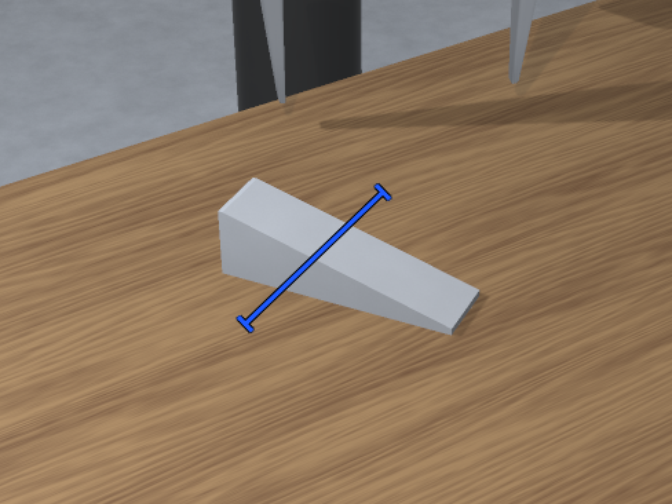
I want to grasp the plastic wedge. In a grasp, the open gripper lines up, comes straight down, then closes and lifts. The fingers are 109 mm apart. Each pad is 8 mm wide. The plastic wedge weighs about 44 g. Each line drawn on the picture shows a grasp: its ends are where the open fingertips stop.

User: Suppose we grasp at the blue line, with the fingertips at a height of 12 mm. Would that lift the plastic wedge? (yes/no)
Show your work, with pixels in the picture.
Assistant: Open fingertips: (245, 323) and (382, 192)
Way in: clear.
The fingers overlap it by 9 mm from their tips.
Width at the pads: 28 mm
Once gripped, the pads press on it head-on.
Weight: about 44 g
Center of mass: (318, 255), 1 mm horizontally from the middle of where it's gripped
The pads can hold that.
Answer: yes
